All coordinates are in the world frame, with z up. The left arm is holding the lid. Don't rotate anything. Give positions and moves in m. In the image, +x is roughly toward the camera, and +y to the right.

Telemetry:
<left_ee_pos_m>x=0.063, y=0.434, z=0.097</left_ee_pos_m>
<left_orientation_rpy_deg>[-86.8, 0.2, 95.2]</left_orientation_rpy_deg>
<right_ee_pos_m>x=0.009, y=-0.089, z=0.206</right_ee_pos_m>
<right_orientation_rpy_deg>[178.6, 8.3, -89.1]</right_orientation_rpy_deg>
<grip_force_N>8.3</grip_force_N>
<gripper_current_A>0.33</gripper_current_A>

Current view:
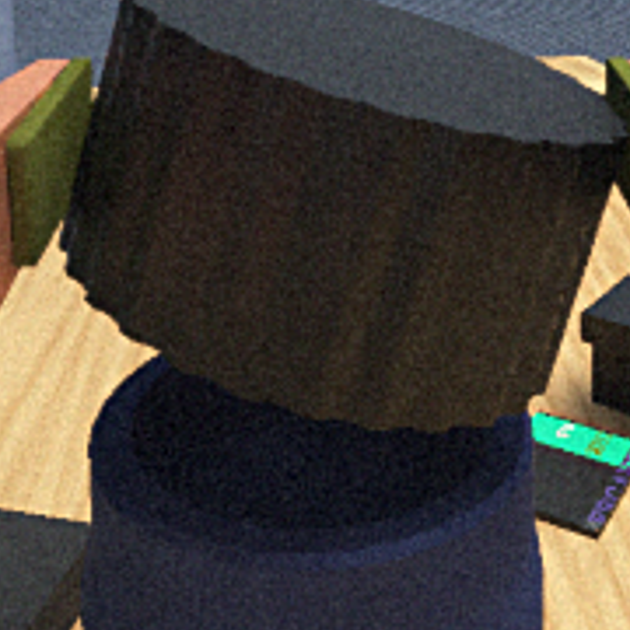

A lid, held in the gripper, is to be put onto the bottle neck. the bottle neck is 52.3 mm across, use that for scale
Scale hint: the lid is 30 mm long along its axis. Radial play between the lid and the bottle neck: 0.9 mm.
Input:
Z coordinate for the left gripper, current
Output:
0.097
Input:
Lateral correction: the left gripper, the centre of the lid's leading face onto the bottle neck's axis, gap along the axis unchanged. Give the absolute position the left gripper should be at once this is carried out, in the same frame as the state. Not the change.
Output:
x=0.064, y=0.434, z=0.097
